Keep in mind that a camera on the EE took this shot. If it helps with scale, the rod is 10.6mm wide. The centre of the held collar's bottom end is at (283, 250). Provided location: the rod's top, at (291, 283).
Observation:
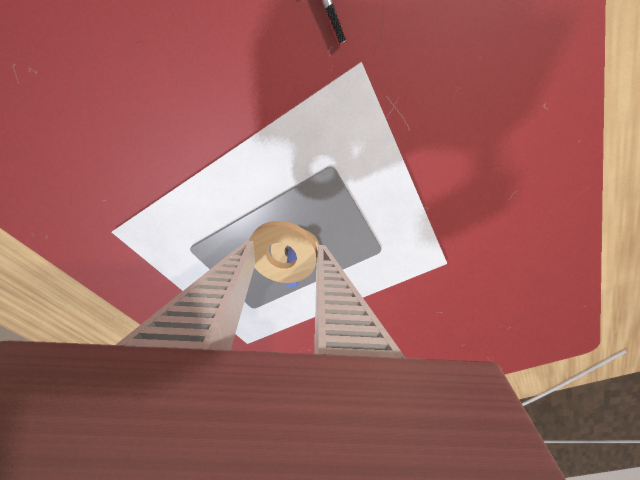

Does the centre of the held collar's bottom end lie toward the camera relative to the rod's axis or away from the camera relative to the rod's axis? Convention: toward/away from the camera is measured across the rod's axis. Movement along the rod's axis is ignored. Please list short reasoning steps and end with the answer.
Leading end at (283, 250), rod at (291, 283)
Gap along the axis ≈ 12.9 mm
Pushed straight on, it lands at (286, 237)
Its miss has a component of 44.3 px toward the camera
Scale that way ≈ 1.28 px/mm
Offset = 44.3 / 1.28 = 34.6 mm
Answer: toward

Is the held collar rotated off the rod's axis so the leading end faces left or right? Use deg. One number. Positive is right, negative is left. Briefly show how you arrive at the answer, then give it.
Leading end at (283, 250)
10 mm back along its center line: (278, 262)
If it were straight, that would be at (281, 262)
The difference has a component of 2.8 px left
At about 2.01 px/mm, that's 2.8 / 2.01 = 1.4 mm
Its rear end leans asin(1.4 / 10) = 8° that way, so its leading end points right
Answer: 8
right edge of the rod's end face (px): (296, 283)
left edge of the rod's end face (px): (286, 282)
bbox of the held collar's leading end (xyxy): [250, 220, 317, 277]
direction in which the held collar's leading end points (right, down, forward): [0.14, -0.54, 0.83]
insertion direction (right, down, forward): [0.00, -0.56, 0.83]
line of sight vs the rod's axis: 43°
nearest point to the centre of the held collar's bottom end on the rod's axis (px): (289, 297)
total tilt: 8°
